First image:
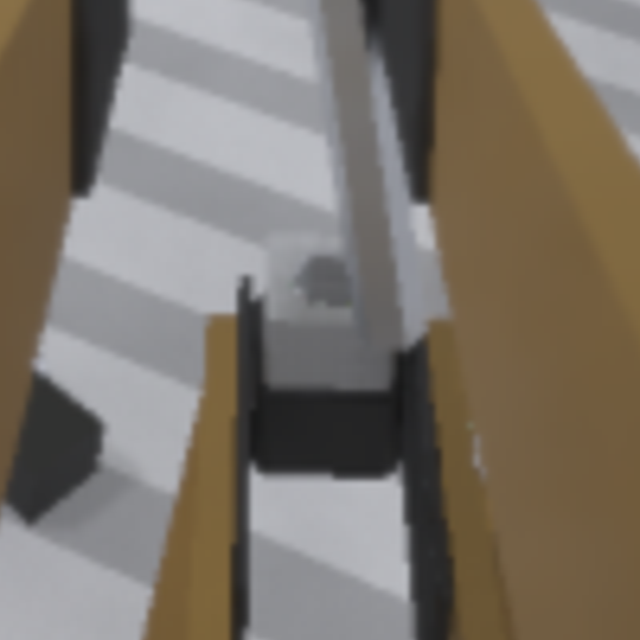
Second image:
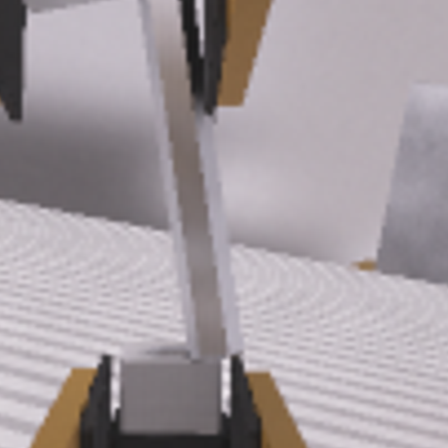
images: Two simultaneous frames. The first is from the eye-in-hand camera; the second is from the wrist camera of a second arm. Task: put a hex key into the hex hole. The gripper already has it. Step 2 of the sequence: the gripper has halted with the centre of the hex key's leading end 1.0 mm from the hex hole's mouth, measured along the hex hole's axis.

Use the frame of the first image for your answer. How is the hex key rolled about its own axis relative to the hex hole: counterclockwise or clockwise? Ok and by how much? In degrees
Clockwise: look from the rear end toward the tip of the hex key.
Can't tell exactly from this view: somewhere between 33° clockwise and 3° clockwise. A closer look or another angle would help.
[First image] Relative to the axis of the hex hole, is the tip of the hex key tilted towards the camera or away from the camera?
Towards
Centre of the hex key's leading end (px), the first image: [391, 332]
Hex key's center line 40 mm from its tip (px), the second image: [176, 73]
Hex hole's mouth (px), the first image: [329, 277]
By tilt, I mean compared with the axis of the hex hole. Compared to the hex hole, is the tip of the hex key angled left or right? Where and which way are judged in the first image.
Right.
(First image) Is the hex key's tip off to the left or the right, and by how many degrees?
The right, 10°
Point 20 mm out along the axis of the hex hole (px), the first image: [336, 141]
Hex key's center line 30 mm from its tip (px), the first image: [356, 83]
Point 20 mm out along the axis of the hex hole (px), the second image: [174, 214]
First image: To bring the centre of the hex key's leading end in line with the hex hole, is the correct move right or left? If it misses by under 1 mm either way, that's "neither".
Left
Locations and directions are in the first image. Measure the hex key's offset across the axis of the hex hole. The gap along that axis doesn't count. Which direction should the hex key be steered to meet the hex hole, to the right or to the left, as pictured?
It should be steered to the left.
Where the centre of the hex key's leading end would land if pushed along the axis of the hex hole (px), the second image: [217, 366]
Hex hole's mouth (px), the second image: [171, 351]
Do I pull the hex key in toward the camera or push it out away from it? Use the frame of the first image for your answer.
Push it out away from the camera, 8.0 mm.
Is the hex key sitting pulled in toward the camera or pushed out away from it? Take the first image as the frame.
Pulled in toward the camera, 8.0 mm.
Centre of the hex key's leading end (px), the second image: [217, 358]
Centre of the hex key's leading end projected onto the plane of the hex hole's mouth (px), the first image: [391, 339]
